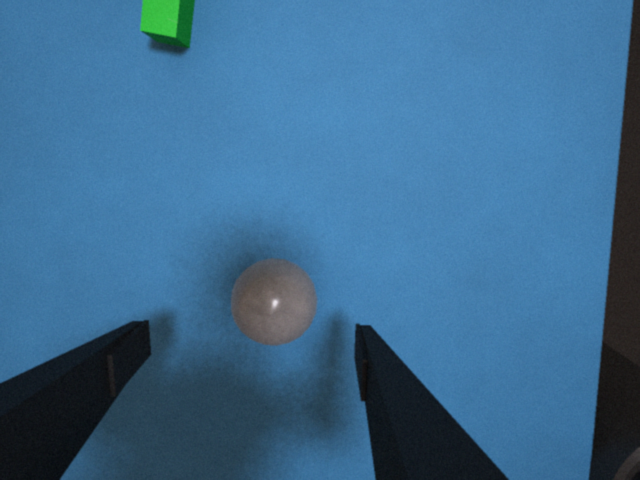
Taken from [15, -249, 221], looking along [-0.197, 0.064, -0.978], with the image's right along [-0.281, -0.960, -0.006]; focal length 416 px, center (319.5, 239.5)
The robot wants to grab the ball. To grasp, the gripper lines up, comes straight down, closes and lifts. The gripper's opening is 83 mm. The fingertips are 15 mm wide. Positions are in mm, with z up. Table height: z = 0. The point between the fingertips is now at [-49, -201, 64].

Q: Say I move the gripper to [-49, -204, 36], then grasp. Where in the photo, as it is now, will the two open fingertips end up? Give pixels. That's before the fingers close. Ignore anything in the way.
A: [180, 309] and [356, 313]

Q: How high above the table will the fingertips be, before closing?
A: 36 mm

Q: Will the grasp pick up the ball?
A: No

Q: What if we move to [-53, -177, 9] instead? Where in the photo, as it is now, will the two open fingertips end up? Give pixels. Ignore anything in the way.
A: [154, 311] and [307, 314]
